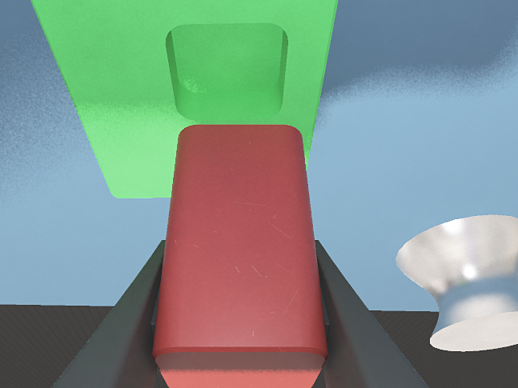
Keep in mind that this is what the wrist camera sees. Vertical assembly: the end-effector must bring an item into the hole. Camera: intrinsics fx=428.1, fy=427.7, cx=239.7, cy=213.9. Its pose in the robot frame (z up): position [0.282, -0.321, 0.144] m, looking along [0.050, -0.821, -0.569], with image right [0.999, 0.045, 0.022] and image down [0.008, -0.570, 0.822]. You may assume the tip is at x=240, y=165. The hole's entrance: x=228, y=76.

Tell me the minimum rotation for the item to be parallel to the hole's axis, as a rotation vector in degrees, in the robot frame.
[1, 1, 0]

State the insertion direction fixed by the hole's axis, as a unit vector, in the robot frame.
[0.00, 0.00, -1.00]

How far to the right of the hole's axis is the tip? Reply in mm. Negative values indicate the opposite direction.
3.5

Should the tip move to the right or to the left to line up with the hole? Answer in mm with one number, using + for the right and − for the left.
-3.5

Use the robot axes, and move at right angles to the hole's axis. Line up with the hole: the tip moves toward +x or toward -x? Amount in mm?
4.1 mm -x

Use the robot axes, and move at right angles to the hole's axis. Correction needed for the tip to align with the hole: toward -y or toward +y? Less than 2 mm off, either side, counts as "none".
+y

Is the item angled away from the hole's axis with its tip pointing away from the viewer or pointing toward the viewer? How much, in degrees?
1° away

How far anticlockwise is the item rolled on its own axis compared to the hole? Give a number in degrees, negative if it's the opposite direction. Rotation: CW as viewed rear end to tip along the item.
0

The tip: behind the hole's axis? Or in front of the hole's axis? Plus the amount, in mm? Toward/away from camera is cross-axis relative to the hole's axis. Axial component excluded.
13.6 mm behind

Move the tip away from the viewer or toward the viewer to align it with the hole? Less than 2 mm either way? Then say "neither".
Toward

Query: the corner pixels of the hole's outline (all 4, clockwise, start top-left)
x=162, y=24, x=290, y=22, x=281, y=118, x=178, y=120

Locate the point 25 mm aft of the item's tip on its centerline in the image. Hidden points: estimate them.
x=240, y=228

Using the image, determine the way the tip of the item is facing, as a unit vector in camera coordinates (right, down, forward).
[0.00, -0.81, 0.58]

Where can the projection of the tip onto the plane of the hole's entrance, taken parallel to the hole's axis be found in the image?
x=238, y=107

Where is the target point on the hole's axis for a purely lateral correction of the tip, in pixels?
x=228, y=136
